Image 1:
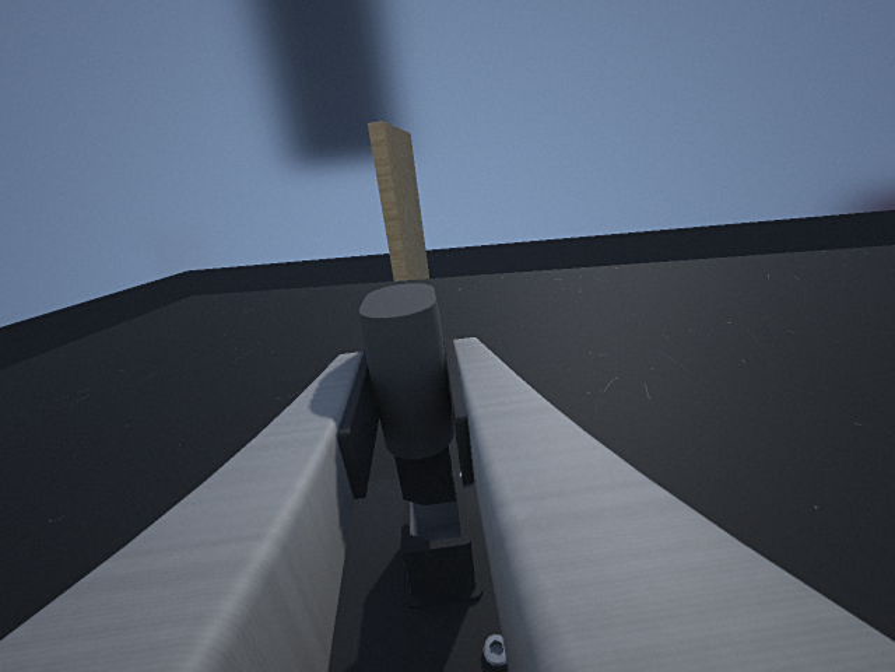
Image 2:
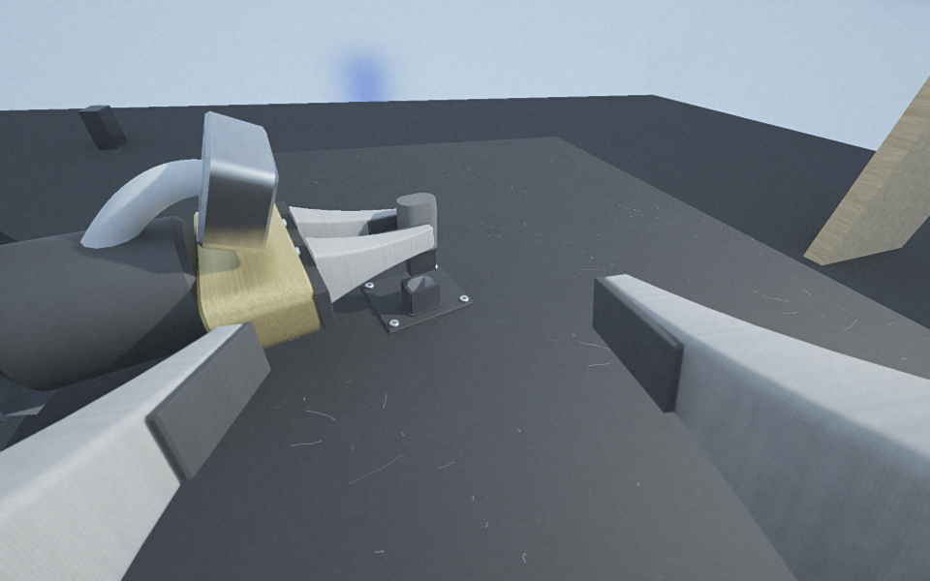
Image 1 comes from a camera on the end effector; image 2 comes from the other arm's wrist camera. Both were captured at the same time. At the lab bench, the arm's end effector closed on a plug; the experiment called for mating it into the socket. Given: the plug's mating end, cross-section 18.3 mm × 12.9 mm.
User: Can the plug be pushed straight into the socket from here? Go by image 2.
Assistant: Yes. It's lined up and straight, so slide it straight in.
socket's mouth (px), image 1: x=434, y=509
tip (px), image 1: x=428, y=477
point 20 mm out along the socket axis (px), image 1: x=424, y=452
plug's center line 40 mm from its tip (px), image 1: x=405, y=339
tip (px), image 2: x=419, y=268
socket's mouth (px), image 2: x=420, y=282
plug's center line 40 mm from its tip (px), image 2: x=417, y=213
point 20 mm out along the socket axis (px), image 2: x=419, y=258
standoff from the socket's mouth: 12 mm
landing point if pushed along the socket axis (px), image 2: x=420, y=282
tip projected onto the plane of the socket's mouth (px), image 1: x=434, y=509
